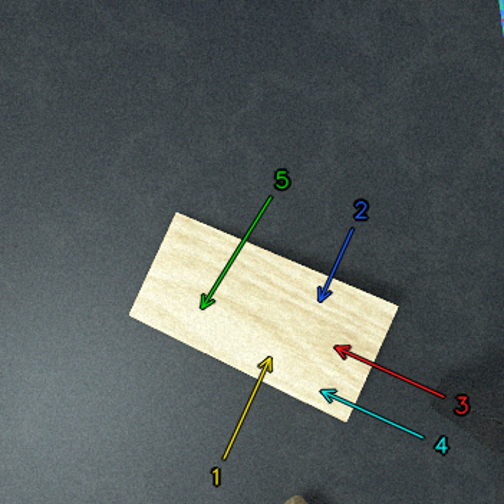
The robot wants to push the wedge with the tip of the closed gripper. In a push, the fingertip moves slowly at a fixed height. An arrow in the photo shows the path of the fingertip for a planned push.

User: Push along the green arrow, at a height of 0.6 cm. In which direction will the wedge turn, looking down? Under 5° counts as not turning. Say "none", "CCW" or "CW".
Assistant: CCW
